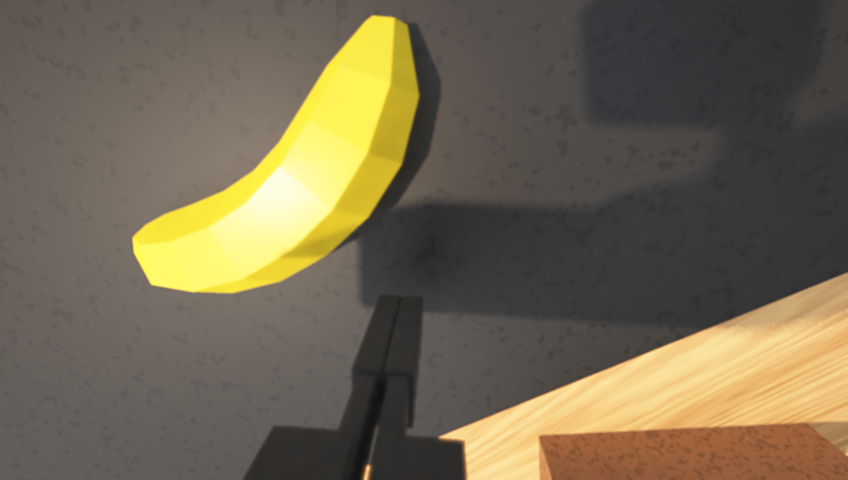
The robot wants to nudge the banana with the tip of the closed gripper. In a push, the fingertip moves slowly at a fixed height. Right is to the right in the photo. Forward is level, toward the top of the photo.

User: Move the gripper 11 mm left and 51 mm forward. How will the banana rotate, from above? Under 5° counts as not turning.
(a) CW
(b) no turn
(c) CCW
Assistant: c
